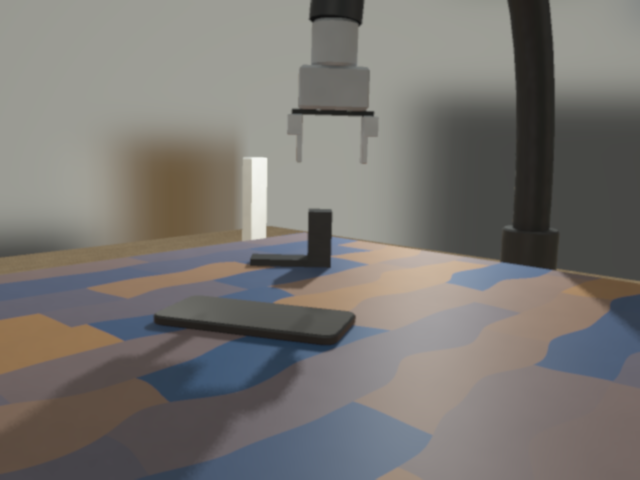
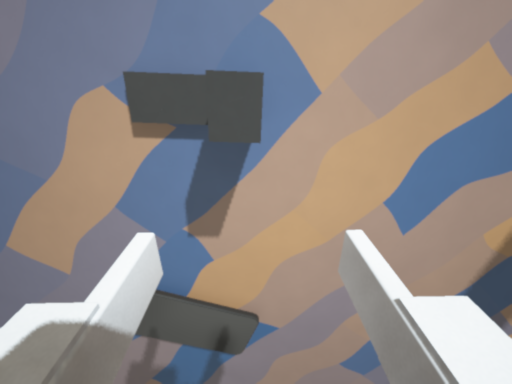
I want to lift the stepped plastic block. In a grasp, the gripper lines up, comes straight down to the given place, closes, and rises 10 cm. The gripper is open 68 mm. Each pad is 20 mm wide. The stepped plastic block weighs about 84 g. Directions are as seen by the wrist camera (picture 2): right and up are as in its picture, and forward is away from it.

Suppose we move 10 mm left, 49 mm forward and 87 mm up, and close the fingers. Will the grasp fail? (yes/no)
no

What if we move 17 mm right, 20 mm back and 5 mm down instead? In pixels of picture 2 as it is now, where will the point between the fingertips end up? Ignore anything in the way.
(308, 285)
